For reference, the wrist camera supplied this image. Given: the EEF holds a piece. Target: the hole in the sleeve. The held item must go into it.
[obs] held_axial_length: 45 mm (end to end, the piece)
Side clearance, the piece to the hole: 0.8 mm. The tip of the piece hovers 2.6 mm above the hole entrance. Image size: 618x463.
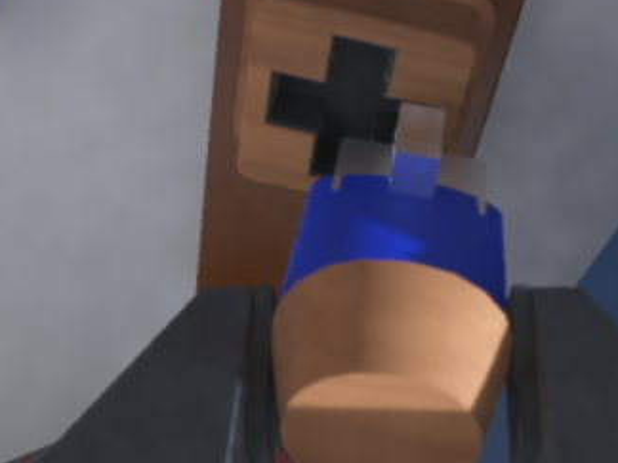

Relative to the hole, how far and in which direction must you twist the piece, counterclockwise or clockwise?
Twist it 3° clockwise.
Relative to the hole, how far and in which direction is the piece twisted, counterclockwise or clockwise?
It's twisted 3° counterclockwise.
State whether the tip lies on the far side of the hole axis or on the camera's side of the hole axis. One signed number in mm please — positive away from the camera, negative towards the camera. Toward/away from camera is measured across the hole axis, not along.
4.0
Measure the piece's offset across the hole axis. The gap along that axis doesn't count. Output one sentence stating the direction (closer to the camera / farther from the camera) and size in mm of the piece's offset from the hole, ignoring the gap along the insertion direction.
The piece is 4.0 mm farther from the camera.
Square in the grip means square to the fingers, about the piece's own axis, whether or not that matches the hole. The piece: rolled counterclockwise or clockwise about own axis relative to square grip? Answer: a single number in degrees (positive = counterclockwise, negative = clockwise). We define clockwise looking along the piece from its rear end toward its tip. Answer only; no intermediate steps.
-8
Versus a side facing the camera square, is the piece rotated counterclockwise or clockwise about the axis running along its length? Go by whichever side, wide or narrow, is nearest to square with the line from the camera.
Clockwise
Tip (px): (411, 165)
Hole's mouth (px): (350, 115)
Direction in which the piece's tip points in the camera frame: [0.08, -0.73, 0.68]
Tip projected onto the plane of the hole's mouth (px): (412, 153)
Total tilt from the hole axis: 0 degrees
